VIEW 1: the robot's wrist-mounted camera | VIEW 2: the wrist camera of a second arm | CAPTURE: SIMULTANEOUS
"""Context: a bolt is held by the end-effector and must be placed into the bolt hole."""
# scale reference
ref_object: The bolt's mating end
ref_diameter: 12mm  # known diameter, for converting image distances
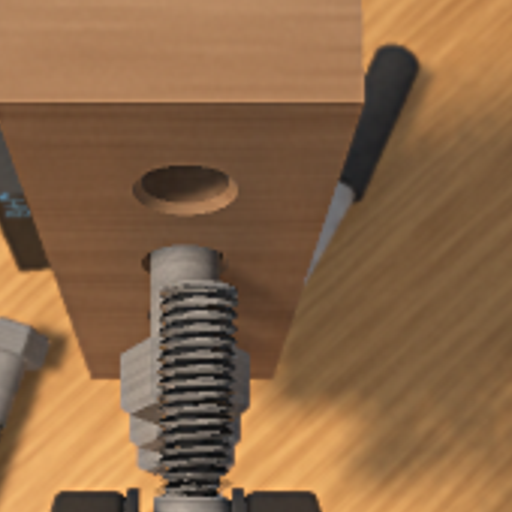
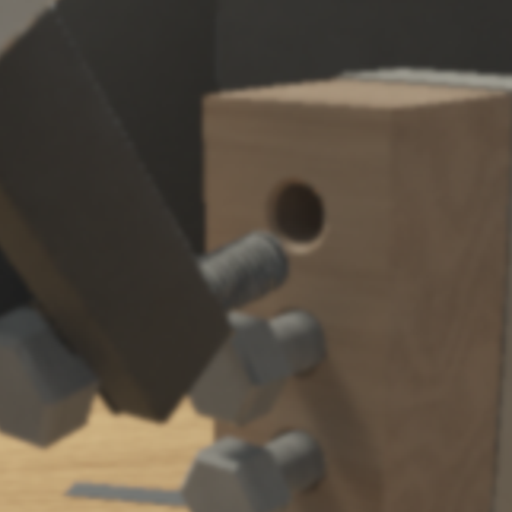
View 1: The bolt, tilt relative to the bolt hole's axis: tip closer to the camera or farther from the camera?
closer
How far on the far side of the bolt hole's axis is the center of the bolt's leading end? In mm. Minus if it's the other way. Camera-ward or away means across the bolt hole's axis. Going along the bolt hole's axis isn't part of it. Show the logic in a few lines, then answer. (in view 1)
View 1: tip at (199,288), bolt hole at (185,191)
View 2: tip at (266,260), bolt hole at (296,215)
Let g be the gap along the axis, d the offset away from view 1's camera, and s the offset to the right in view 1
s ≈ 2.0 mm
In view 1 it looks 13.7 mm out along the axis: 0.9 g + 0.45 d = 13.7
In view 2 it looks 6.8 mm across the axis (down is positive): 0.95 d + 0.3 s = 6.8
Solving: g = 12.0 mm, d = 6.5 mm
=> 6.5
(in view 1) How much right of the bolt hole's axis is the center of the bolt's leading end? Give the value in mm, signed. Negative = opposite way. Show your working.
Tip at (199,288), bolt hole at (185,191)
Gap along the axis ≈ 12.0 mm
Pushed straight in, it lands at (199,211)
Its miss has a component of 13.8 px right
Scale that way ≈ 6.84 px/mm
Offset = 13.8 / 6.84 = 2.0 mm
=> 2.0
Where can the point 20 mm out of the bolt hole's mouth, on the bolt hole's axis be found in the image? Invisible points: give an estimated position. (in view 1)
(185,326)
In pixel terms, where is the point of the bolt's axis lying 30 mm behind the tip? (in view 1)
(192,491)
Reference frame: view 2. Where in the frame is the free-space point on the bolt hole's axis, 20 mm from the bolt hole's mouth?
(230,232)
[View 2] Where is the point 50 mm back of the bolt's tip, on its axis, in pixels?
(68,359)
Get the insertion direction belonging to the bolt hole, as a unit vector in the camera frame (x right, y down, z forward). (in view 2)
[0.60, -0.34, 0.72]
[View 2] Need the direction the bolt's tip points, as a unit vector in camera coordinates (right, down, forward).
[0.62, -0.45, 0.64]
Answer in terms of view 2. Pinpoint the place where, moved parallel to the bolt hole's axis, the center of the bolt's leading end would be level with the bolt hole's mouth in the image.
(304,248)
